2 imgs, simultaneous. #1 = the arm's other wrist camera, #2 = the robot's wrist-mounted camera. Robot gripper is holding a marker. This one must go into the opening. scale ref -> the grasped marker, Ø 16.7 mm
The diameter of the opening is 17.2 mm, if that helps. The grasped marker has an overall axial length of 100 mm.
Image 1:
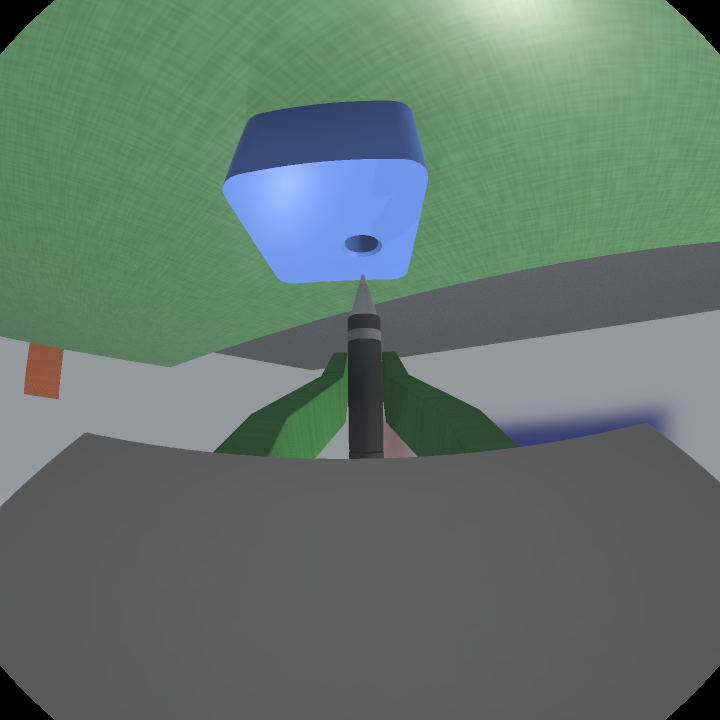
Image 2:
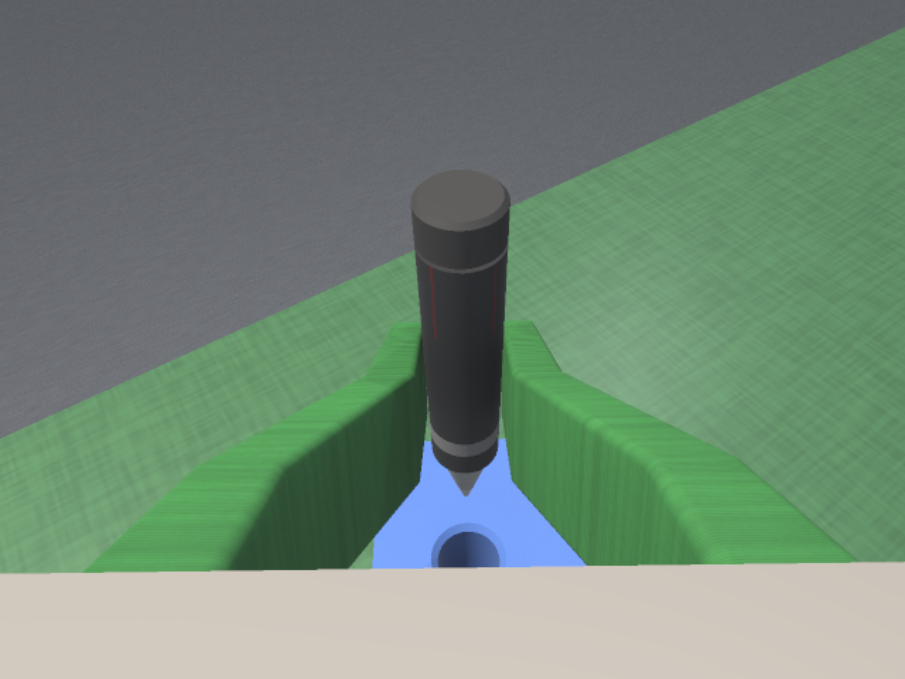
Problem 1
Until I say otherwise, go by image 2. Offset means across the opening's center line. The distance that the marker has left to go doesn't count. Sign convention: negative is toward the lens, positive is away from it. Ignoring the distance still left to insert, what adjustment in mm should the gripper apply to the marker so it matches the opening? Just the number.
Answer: -15
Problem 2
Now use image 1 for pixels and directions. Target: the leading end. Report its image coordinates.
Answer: [363, 275]
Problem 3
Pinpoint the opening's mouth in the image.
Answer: [361, 246]
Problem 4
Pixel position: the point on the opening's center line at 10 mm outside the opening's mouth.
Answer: [361, 263]
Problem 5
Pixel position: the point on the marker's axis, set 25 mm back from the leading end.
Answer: [363, 318]
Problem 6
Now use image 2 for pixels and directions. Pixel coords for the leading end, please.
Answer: [465, 493]
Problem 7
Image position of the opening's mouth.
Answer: [468, 557]
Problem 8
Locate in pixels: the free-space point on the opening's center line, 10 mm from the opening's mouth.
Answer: [468, 541]
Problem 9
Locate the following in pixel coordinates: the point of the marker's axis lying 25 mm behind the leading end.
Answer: [465, 444]
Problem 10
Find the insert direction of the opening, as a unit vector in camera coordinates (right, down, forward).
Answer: [0.02, 0.67, 0.74]
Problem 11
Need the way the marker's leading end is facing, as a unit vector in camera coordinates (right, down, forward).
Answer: [0.02, 0.67, 0.74]
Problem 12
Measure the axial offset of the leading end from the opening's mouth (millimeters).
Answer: 9
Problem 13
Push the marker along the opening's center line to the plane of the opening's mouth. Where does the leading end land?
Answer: [466, 508]
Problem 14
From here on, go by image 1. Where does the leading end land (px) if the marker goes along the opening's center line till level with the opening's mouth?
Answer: [362, 261]
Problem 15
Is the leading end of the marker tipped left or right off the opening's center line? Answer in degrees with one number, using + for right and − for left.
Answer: 0.0
